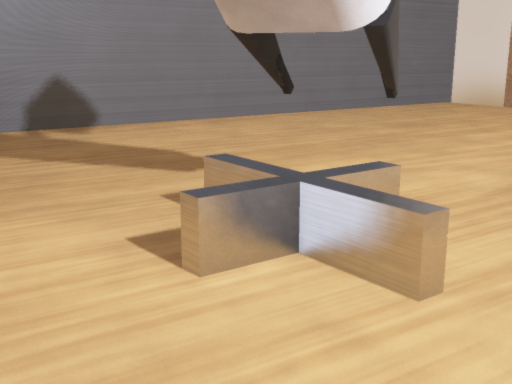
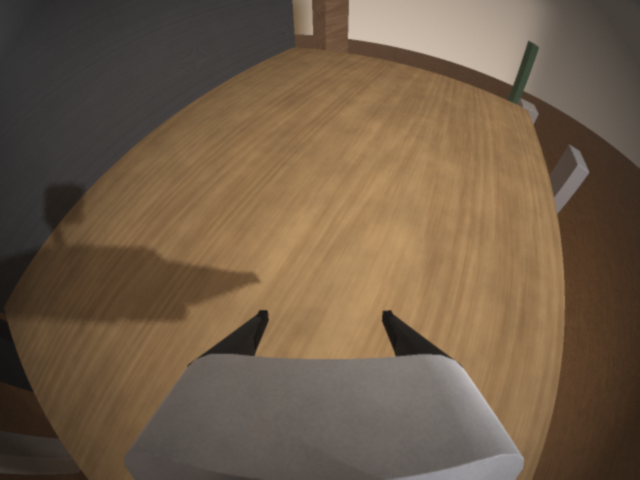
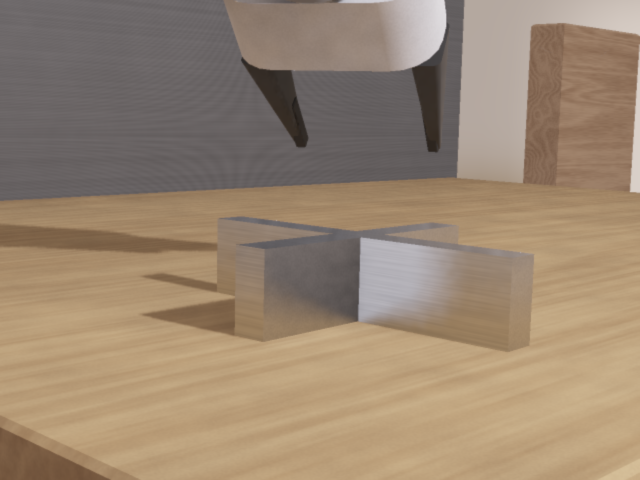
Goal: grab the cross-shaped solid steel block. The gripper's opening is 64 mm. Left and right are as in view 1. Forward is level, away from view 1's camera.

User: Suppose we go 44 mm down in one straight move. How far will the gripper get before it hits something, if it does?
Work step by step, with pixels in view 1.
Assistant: Path of the gripper's tip: [338, 92] to [336, 161]
Height above the table: 65 mm to 21 mm
Nothing is in the way.
Answer: All the way
